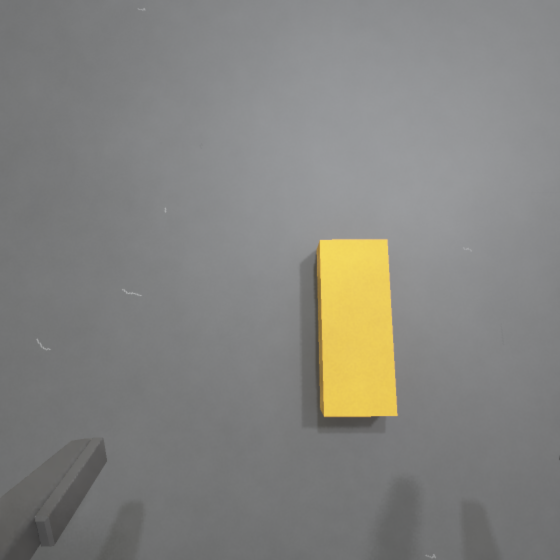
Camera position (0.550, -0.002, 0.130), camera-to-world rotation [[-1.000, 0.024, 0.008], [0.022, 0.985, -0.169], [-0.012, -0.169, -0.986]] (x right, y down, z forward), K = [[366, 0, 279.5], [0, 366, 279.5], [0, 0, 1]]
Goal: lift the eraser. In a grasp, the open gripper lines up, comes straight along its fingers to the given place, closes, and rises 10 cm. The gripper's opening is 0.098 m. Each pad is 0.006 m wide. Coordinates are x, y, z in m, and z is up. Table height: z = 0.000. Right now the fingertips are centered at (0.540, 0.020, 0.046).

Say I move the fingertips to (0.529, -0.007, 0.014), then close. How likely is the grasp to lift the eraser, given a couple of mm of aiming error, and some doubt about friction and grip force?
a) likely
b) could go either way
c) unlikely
b
